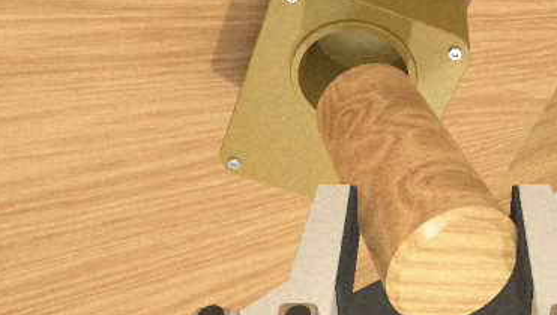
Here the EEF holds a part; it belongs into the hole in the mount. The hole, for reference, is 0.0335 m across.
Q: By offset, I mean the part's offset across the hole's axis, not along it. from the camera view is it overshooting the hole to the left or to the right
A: to the right
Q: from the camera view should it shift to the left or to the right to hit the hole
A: to the left
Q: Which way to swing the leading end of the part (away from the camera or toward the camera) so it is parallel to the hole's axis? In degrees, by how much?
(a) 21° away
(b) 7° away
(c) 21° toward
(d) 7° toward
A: d
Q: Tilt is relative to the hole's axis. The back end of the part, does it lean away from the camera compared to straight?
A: No
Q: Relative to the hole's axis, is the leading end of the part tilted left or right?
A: Left
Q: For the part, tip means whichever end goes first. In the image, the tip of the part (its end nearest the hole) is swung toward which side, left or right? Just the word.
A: left
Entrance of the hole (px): (353, 78)
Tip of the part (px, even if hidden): (366, 107)
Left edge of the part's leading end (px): (321, 107)
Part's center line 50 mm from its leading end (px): (428, 218)
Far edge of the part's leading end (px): (361, 145)
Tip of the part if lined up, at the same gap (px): (348, 107)
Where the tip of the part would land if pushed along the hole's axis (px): (370, 78)
